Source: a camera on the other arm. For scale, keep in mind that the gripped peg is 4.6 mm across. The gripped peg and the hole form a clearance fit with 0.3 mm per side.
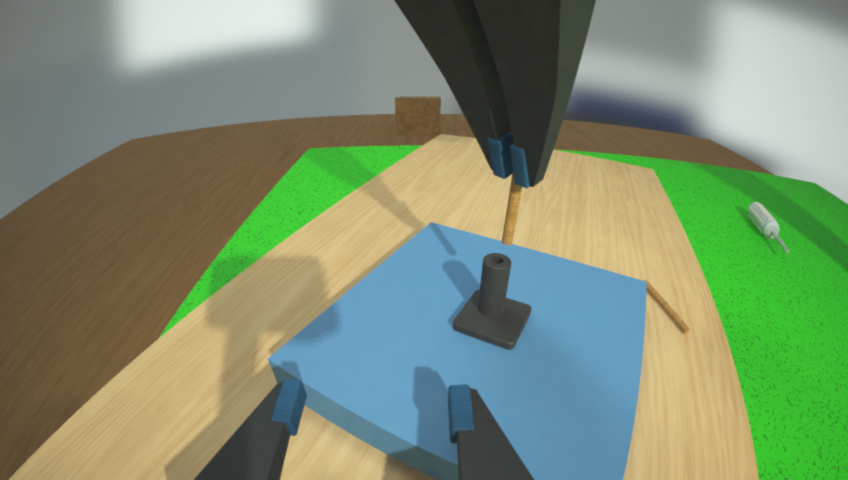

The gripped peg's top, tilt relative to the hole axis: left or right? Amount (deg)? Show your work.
Leading end at (506, 242)
20 mm back along its center line: (514, 197)
If it were straight, that would be at (512, 197)
The difference has a component of 2.1 px right
At about 2.56 px/mm, that's 2.1 / 2.56 = 0.8 mm
Its top leans asin(0.8 / 20) = 2° that way, so its leading end points left
=> 2 degrees right
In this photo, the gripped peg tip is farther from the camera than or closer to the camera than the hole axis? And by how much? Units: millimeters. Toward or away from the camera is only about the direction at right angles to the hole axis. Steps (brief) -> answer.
Leading end at (506, 242), hole at (497, 260)
Gap along the axis ≈ 7.0 mm
Pushed straight in, it lands at (504, 256)
Its miss has a component of 4.4 px farther from the camera
Scale that way ≈ 1.28 px/mm
Offset = 4.4 / 1.28 = 3.4 mm
=> 3.4 mm farther
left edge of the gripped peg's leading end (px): (501, 241)
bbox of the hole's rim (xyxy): [491, 256, 503, 263]
